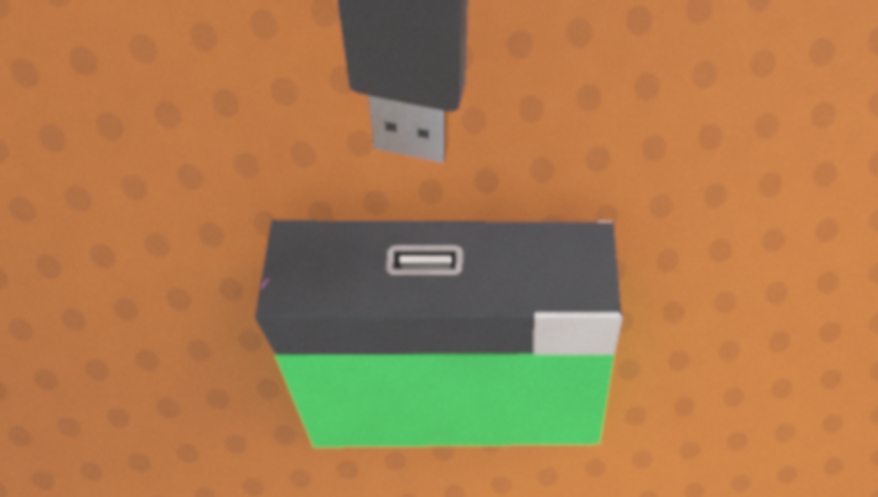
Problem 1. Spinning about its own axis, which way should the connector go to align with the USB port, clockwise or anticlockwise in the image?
It should go anticlockwise.

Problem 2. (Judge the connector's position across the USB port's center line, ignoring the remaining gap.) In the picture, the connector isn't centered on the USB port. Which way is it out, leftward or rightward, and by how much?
Rightward, 1 mm

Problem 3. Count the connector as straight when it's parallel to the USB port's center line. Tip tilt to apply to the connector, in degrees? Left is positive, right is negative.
-5°

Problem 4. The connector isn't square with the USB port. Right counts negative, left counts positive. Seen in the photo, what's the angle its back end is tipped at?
-5°

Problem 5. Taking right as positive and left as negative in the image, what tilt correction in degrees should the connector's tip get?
5°

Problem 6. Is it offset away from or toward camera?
Away

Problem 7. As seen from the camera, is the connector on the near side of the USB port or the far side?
far

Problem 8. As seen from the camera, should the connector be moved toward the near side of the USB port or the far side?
near
